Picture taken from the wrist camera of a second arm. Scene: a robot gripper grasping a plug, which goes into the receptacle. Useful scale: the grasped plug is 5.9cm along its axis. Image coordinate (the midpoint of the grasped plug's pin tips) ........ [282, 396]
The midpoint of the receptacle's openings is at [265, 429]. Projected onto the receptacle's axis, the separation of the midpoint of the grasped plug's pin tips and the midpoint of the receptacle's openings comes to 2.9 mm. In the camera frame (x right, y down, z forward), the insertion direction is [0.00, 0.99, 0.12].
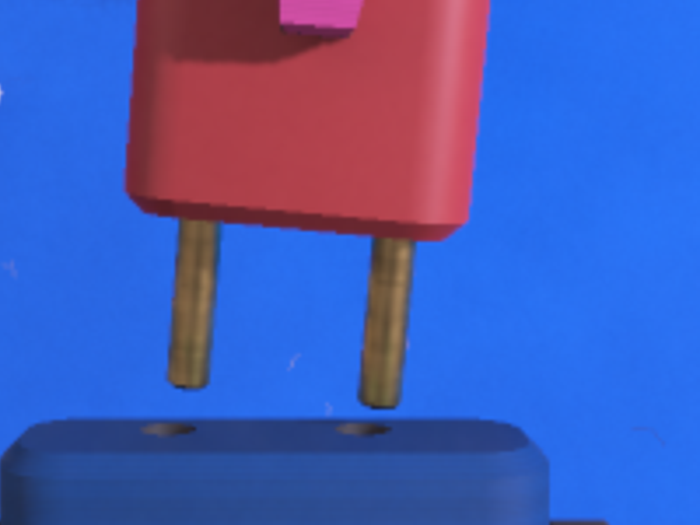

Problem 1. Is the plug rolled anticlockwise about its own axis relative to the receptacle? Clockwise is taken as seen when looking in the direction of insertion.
no
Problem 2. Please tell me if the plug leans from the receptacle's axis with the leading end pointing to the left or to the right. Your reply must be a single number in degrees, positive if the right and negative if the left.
-5
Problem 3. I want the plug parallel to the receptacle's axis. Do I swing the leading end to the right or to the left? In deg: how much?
right, 5 degrees
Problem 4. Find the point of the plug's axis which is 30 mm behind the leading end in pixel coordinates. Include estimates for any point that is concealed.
[309, 91]
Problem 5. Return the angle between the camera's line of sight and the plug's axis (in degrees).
78 degrees
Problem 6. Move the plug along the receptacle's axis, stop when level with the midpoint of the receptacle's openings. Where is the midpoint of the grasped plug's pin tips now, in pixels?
[282, 424]
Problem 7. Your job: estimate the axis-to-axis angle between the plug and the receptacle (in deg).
5 degrees
